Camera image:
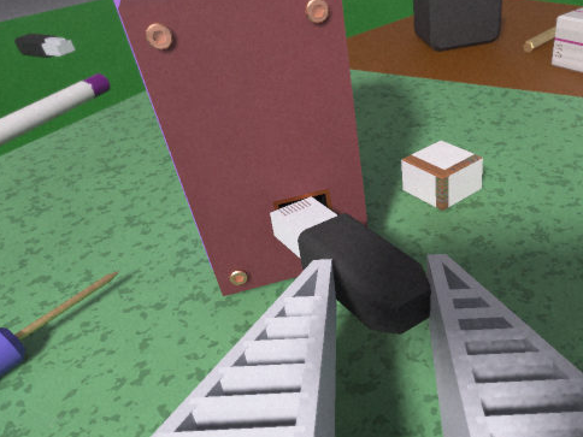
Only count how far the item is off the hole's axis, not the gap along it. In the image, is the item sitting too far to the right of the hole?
No
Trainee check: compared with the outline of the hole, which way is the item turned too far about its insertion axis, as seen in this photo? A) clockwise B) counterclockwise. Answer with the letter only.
A
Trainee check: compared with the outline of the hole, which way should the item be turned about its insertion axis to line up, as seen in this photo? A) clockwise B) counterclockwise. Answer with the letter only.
B
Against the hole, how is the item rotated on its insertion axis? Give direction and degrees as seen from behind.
Clockwise 3°
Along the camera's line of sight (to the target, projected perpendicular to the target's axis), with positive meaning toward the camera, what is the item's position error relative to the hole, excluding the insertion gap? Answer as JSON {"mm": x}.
{"mm": 1.2}
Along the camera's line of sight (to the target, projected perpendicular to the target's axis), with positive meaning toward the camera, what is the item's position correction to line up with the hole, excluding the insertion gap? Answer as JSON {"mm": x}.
{"mm": -1.2}
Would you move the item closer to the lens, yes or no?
No
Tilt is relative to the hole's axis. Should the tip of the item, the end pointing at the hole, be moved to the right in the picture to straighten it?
Yes
